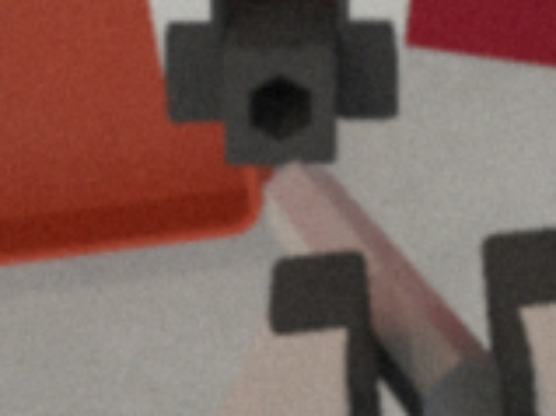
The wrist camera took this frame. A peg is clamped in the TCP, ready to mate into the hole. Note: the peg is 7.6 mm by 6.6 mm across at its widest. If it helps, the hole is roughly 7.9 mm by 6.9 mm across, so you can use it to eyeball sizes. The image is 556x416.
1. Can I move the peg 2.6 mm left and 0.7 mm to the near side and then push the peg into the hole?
No. Swing the peg's back end 17.9° left, pivoting on its leading end. Roll it 5.4° clockwise, as seen from its back end. Then make that move, and push it straight in.
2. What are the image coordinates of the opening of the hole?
(279, 108)
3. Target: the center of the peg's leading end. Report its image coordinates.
(298, 197)
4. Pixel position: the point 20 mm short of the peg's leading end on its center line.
(367, 282)
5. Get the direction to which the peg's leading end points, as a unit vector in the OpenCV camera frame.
[-0.40, -0.23, 0.89]
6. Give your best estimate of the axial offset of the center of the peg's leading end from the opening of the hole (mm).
23.5
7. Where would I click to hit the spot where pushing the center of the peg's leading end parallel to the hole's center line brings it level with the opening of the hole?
(303, 116)
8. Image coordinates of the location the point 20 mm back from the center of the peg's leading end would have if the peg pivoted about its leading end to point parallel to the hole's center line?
(293, 288)
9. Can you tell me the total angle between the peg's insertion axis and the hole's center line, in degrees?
18.0
